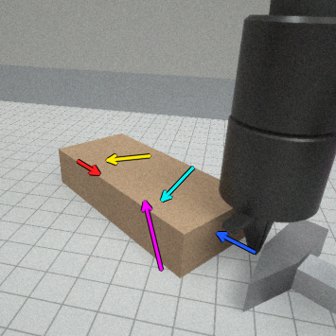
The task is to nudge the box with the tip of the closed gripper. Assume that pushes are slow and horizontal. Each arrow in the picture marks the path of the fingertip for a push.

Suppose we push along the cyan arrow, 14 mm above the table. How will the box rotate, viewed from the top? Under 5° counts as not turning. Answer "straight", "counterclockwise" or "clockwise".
clockwise
